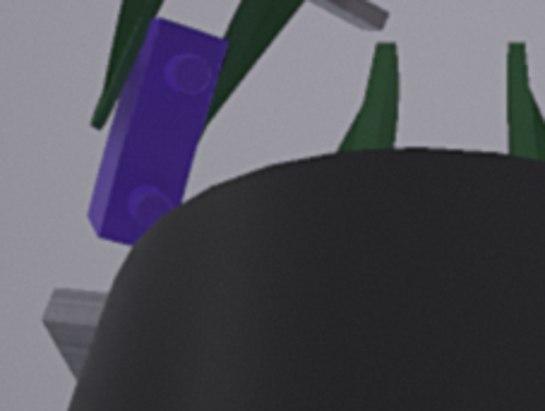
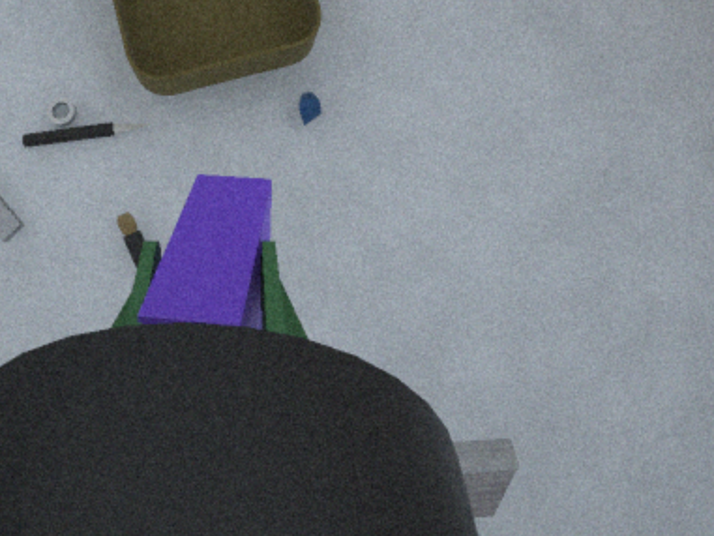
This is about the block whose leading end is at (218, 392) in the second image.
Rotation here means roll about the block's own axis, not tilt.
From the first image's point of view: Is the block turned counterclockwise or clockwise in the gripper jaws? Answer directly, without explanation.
counterclockwise
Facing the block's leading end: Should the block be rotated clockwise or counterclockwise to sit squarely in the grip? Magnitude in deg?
clockwise, 8.1°
